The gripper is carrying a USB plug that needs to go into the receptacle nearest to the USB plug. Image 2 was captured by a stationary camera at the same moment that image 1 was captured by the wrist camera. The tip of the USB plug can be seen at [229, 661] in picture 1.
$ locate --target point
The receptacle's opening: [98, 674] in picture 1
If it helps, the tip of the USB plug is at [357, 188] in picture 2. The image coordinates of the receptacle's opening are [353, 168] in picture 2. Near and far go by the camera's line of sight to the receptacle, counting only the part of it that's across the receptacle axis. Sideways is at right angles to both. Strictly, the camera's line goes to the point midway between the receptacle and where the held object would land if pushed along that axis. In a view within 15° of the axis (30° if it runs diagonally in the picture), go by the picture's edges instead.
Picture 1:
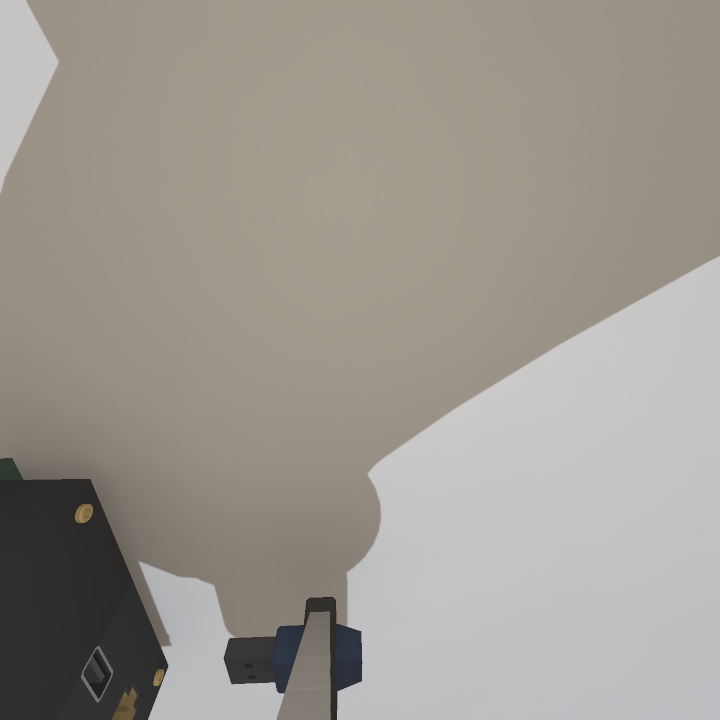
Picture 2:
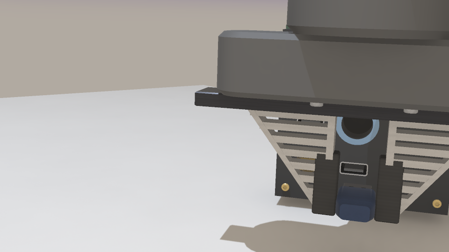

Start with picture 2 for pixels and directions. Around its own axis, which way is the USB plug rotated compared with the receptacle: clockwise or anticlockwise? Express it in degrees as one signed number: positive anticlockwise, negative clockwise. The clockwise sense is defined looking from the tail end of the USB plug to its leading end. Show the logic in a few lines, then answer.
Across its leading end, its midline runs from [343, 187] to [371, 190]
Matched to the receptacle, that would run from [343, 187] to [371, 190]
So it's rolled about 0°
=> 0
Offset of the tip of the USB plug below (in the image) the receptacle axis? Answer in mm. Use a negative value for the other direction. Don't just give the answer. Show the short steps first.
Leading end at [357, 188], receptacle at [353, 168]
Gap along the axis ≈ 33.3 mm
Pushed straight in, it lands at [360, 169]
Its miss has a component of 0.6 px toward the bottom of the picture
Scale that way ≈ 1.91 px/mm
Offset = 0.6 / 1.91 = 0.3 mm
=> +0.3
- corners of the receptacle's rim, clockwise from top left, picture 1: [97, 647], [111, 674], [98, 700], [82, 673]
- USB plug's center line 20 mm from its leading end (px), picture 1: [309, 658]
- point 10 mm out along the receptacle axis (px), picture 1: [138, 672]
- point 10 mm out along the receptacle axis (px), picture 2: [352, 174]
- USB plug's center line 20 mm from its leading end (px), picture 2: [355, 202]
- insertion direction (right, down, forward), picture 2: [0.27, -0.18, 0.95]
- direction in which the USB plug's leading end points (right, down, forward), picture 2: [0.26, -0.18, 0.95]
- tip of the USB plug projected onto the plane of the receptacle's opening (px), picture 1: [94, 666]
